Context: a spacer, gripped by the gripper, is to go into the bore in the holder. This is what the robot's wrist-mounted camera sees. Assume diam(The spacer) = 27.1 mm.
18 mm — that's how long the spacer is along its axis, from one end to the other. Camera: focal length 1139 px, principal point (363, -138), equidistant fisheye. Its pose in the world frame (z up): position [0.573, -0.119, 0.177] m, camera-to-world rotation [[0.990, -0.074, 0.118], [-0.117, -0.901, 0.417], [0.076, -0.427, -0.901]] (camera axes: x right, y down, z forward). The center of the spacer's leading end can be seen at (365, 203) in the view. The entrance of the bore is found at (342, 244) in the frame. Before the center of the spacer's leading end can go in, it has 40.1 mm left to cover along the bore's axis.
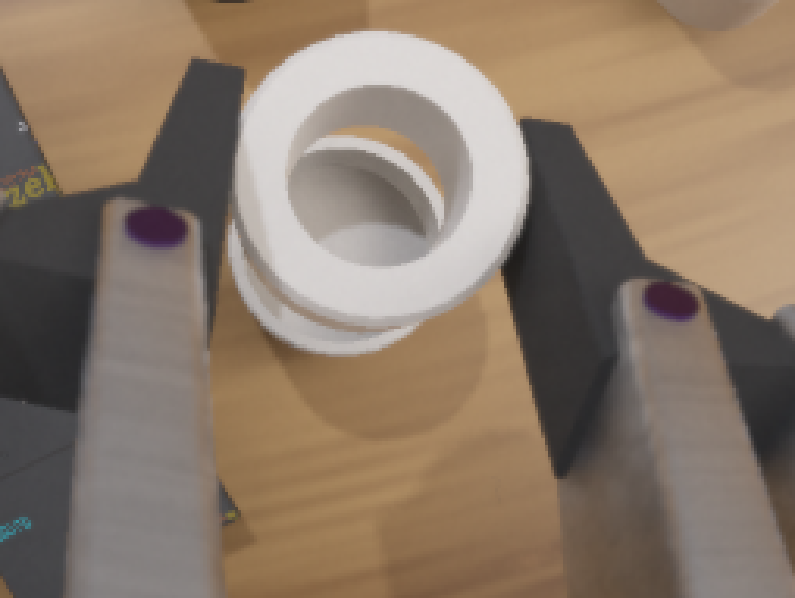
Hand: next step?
It's lined up and straight, so slide it straight in.
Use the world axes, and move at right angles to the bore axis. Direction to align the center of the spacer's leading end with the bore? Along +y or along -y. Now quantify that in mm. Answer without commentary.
0.0 mm
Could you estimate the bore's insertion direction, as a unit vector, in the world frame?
[0.00, 0.00, -1.00]
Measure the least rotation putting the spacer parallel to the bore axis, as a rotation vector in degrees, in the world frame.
[0, 0, 0]
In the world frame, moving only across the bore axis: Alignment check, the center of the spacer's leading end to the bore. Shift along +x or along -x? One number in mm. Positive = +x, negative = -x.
-0.1
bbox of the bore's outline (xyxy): [242, 147, 441, 342]
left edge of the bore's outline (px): (242, 242)
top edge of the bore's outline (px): (342, 147)
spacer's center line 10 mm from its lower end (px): (372, 188)
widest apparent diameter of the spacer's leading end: 260 px
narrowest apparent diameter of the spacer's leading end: 252 px
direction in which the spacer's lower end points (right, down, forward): [-0.07, 0.43, 0.90]
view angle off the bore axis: 7°
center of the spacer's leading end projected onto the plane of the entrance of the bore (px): (342, 244)
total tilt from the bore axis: 0°
